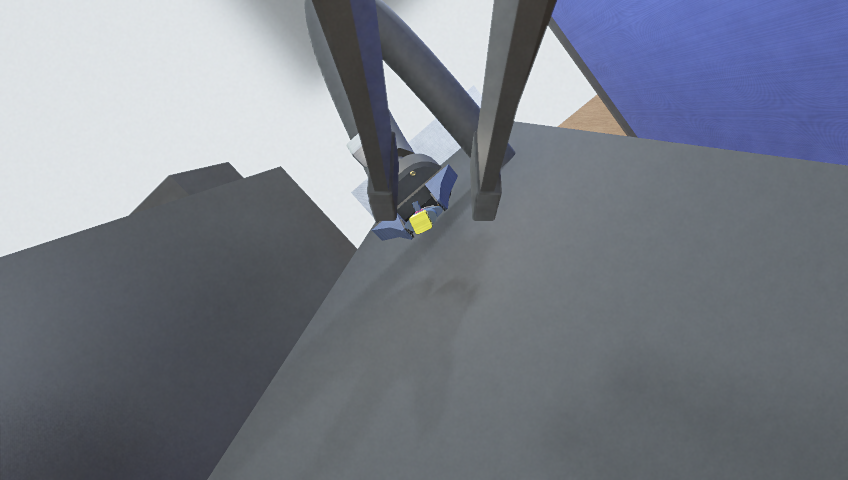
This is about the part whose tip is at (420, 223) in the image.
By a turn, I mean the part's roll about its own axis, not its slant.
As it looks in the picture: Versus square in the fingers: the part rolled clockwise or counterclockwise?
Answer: Clockwise
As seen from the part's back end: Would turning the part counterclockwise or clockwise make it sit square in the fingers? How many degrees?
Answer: 15.0 deg clockwise
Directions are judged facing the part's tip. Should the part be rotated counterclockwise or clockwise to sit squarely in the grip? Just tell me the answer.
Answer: Counterclockwise
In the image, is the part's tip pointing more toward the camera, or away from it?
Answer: Toward
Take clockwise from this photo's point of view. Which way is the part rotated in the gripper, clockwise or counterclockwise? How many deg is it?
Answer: 15.0 deg clockwise
